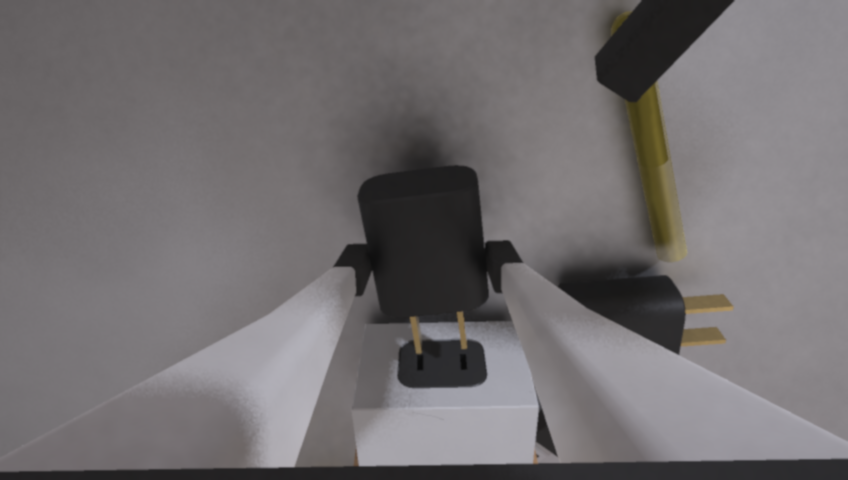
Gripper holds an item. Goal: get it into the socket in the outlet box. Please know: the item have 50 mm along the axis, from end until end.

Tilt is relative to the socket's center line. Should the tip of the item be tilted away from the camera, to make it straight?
Yes
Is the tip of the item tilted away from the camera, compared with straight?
No
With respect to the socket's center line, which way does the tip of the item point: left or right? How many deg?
Right, 6 deg
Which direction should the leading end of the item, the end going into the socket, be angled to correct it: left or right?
left
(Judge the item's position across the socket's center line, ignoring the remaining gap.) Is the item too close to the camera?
Yes.
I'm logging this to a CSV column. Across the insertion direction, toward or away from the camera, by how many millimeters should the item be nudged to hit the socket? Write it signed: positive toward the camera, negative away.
-1.7
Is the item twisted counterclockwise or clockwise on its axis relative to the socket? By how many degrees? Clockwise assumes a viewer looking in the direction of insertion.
0 deg
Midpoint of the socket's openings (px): (441, 362)
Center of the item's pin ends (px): (441, 345)
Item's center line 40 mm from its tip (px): (422, 217)
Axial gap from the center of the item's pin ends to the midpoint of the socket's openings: 7.9 mm
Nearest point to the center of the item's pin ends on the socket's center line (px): (441, 341)
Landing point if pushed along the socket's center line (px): (442, 366)
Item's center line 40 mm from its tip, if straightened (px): (439, 220)
